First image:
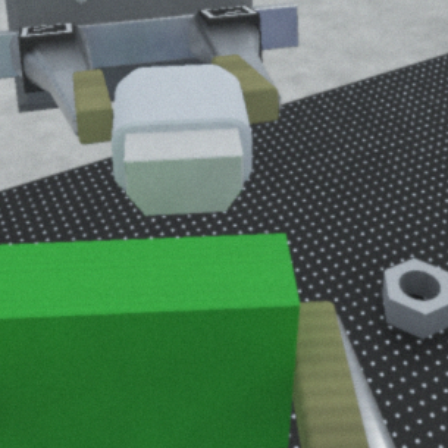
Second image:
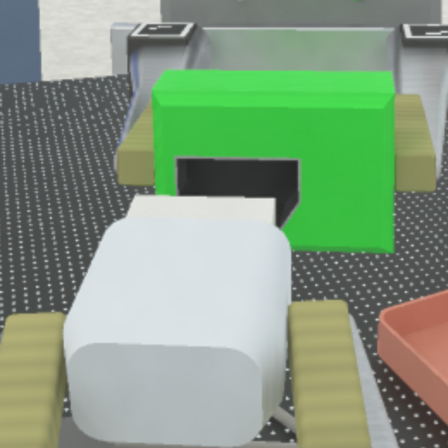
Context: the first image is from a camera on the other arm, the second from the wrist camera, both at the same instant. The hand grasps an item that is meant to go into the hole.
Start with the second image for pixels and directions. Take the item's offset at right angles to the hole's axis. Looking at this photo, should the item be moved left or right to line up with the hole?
It should be moved right.
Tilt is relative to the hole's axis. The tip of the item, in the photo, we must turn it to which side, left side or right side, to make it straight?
right
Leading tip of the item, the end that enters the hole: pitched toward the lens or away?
Toward the lens
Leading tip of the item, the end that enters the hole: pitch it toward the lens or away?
Away
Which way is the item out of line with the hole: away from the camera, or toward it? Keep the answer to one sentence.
It is out of line toward the camera.
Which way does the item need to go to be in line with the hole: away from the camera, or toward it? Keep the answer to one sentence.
It needs to go away from the camera.
